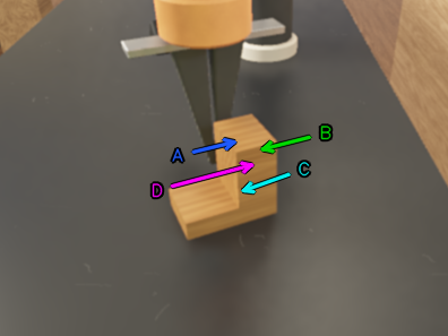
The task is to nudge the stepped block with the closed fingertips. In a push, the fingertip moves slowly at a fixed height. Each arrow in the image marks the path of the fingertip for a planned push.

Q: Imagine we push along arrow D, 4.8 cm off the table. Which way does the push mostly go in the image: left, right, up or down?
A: right

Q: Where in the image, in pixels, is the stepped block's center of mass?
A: [235, 177]

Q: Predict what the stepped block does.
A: It slides, and turns counterclockwise by about 30° (seen from above).
